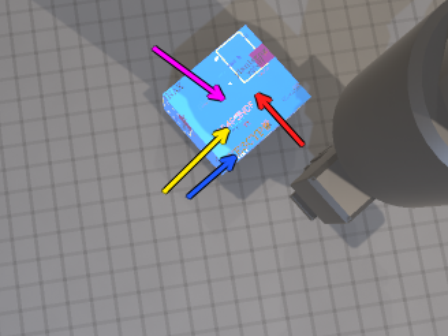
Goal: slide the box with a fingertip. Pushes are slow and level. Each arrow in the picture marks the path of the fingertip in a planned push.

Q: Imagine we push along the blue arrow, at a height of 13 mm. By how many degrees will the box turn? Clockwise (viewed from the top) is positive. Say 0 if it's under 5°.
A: -23
